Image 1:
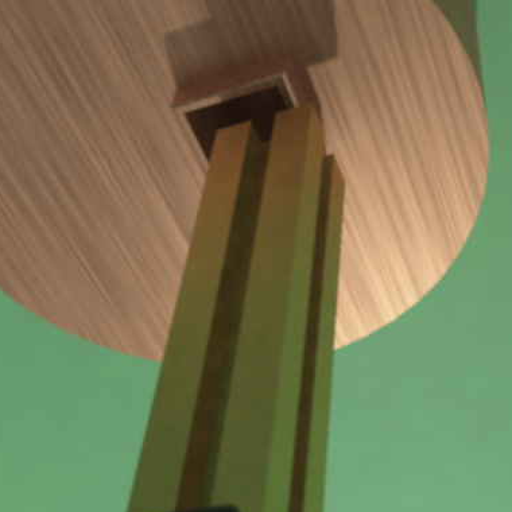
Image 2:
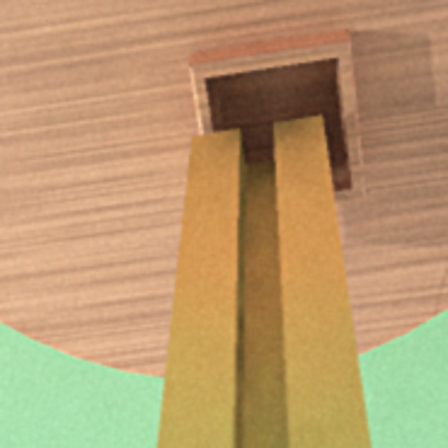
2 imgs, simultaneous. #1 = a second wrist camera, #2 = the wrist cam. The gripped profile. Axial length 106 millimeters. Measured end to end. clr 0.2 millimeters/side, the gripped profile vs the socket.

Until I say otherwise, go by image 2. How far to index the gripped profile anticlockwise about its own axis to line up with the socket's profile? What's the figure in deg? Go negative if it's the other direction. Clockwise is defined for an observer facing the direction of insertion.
-0.7
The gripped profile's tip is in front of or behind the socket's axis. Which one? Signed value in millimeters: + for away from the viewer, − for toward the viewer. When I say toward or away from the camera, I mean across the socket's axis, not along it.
5.2
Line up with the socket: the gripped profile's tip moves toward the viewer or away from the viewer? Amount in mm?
toward, 5.2 mm
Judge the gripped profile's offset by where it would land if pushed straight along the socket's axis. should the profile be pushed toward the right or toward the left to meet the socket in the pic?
toward the right
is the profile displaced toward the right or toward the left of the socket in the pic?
toward the left
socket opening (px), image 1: (247, 139)
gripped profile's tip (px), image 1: (281, 156)
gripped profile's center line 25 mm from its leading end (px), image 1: (264, 267)
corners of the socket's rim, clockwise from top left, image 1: (183, 112), (277, 85), (311, 165), (220, 188)
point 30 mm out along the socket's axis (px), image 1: (222, 269)
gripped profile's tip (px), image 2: (266, 189)
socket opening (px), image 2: (280, 134)
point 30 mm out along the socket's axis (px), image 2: (285, 229)
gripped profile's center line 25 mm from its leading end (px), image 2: (269, 274)
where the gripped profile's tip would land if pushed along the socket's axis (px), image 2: (266, 179)
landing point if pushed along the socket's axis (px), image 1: (283, 142)
